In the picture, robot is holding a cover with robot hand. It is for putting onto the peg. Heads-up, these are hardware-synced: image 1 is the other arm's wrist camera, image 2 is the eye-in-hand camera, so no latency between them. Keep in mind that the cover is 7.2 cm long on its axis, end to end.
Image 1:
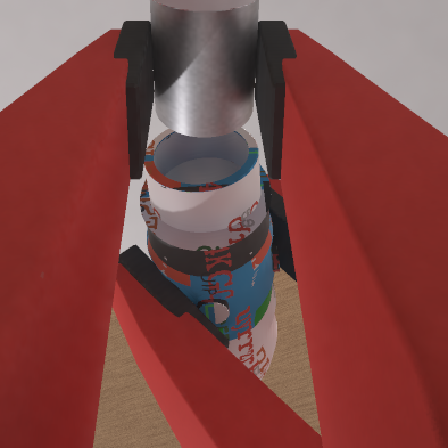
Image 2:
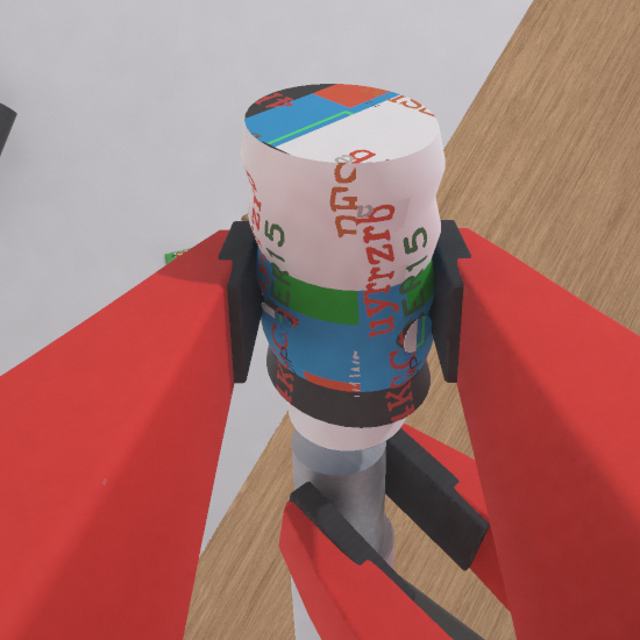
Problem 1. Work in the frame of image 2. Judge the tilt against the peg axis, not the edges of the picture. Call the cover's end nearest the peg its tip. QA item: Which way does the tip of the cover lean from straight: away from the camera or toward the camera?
The tip leans 7° away from the camera.

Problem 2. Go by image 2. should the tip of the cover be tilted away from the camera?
no

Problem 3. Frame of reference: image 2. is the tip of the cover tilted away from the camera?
yes

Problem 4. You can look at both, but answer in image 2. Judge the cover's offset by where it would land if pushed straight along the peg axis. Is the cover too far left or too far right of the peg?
right

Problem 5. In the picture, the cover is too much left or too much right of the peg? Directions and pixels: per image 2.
Too much right

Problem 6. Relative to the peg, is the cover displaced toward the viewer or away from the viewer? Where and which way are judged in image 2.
Toward the viewer
